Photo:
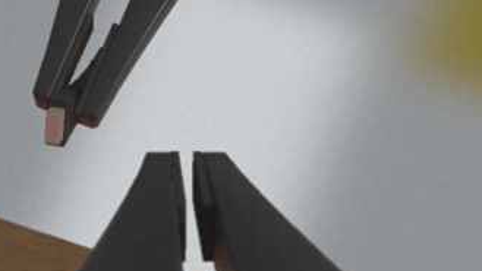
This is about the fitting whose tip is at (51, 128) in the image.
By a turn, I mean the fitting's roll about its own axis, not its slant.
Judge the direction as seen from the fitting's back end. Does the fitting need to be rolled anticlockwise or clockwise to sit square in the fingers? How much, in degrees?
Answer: 14° anticlockwise
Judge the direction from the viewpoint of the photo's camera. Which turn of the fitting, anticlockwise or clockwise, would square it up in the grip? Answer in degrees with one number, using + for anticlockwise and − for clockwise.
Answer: -14
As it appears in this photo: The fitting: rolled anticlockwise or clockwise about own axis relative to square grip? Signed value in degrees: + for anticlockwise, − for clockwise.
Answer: +14
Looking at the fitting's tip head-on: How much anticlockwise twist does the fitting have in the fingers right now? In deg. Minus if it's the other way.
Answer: +14
